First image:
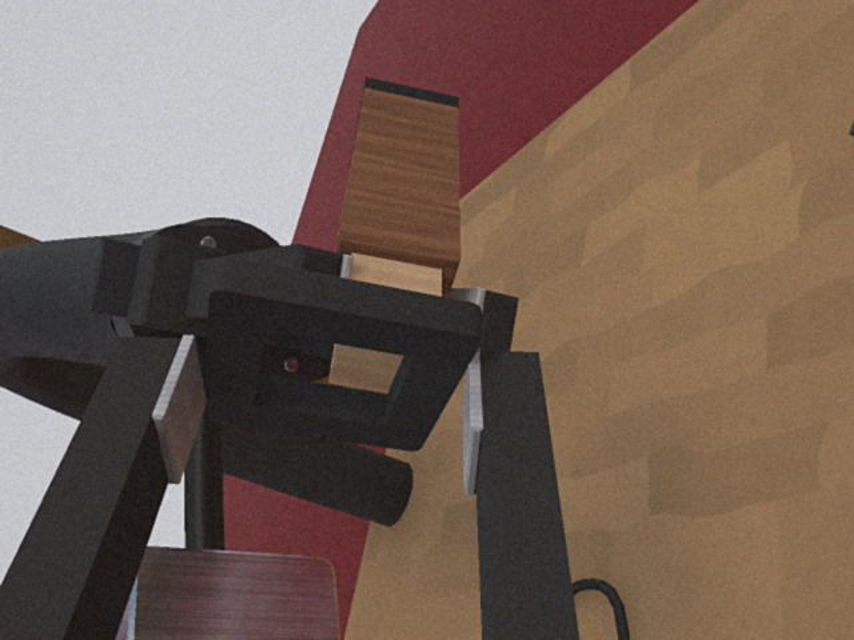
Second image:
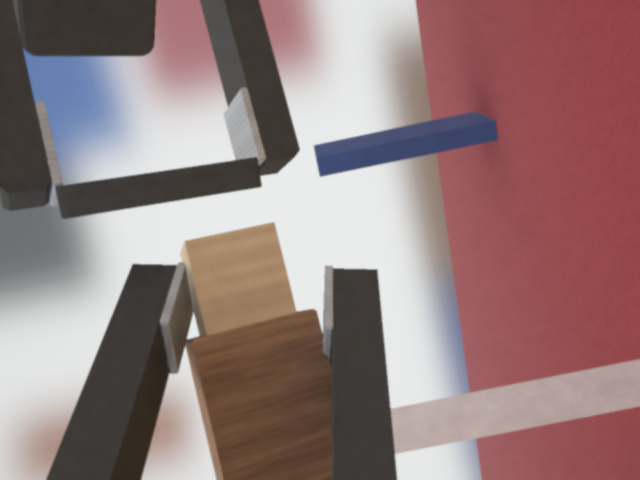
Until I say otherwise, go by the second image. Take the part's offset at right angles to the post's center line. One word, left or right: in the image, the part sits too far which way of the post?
left

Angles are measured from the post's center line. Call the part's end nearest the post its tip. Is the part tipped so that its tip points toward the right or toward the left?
Its tip points toward the left.

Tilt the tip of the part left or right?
Right

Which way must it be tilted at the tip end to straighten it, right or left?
right

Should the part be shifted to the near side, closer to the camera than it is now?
Yes

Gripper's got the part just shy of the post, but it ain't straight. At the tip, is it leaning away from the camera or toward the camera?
Away
